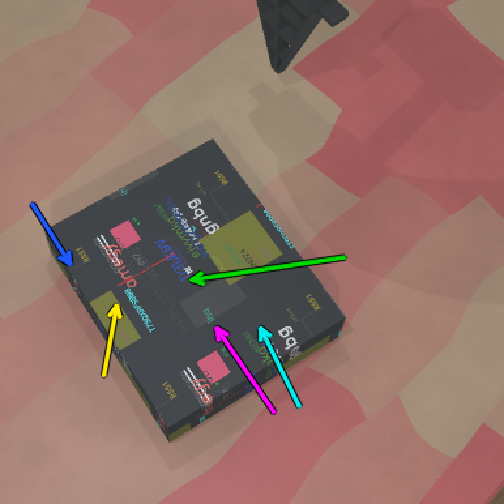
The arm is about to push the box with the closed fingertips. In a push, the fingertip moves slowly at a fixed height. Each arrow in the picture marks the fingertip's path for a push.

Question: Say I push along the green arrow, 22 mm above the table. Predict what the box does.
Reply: It slides along with almost no turn.
